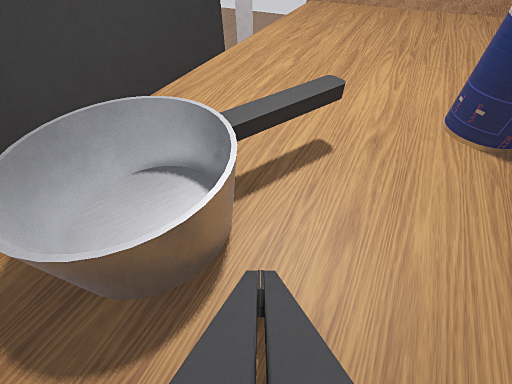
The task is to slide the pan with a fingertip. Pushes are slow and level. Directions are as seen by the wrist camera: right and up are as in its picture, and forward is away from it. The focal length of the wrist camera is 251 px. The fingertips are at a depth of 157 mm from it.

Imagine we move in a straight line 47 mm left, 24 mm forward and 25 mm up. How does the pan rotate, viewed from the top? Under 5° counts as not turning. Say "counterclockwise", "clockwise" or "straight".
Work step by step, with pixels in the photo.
The push goes from [260, 281] to [195, 234].
In the photo, it goes mostly left.
The center of mass is at [152, 193]. Projected to the push's height, it's at [159, 208].
The push's line passes through the center of mass.
Pushing left, through the center of mass, slides it with almost no turn.
Answer: straight
